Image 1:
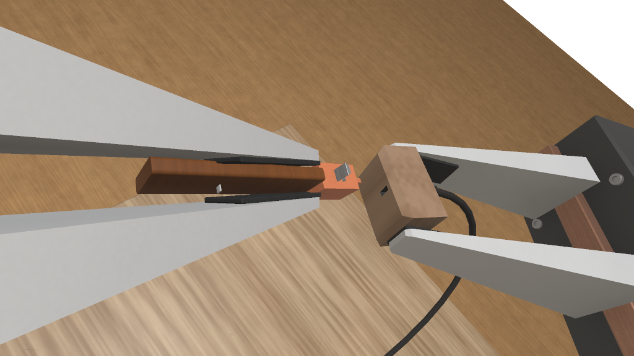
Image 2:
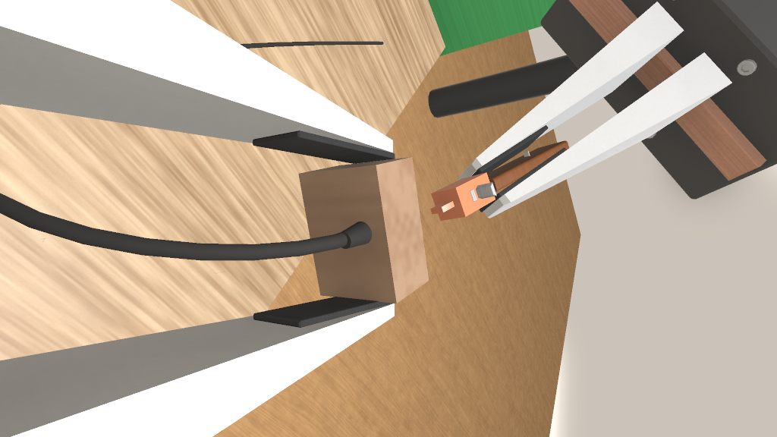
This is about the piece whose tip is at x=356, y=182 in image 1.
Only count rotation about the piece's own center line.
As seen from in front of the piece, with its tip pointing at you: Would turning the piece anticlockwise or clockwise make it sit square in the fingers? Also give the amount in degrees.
22 deg anticlockwise

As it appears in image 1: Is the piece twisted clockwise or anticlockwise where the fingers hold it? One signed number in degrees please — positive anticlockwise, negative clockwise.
22

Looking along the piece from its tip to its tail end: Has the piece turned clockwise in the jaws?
yes

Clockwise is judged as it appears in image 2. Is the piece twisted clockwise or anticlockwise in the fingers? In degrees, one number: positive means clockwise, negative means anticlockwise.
22
